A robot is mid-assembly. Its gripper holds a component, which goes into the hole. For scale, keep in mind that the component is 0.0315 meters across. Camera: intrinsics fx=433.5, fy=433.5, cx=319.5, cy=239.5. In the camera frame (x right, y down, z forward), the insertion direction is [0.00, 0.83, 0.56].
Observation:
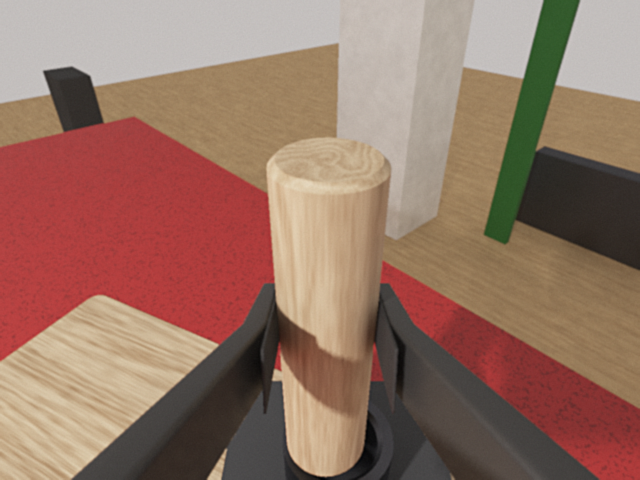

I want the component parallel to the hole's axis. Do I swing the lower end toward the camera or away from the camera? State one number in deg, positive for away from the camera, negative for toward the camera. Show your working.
If it were straight, the component would be seen about 31° from end-on
It's seen about 31° from end-on
Its back end leans 31 - 31 = 0°
Answer: 0
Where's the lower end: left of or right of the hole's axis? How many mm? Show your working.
Lower end at (325, 440), hole at (337, 437)
Gap along the axis ≈ 2.6 mm
Pushed straight in, it lands at (325, 443)
Its miss has a component of 12.1 px left
Scale that way ≈ 2.38 px/mm
Offset = 12.1 / 2.38 = 5.1 mm
Answer: Left, 5.1 mm
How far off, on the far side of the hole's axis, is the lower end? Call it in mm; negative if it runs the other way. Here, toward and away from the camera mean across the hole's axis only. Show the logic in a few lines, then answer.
Lower end at (325, 440), hole at (337, 437)
Gap along the axis ≈ 2.6 mm
Pushed straight in, it lands at (325, 443)
Its miss has a component of 7.1 px toward the camera
Scale that way ≈ 2.25 px/mm
Offset = 7.1 / 2.25 = 3.2 mm
Answer: -3.2
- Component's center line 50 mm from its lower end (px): (326, 359)
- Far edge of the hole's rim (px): (338, 402)
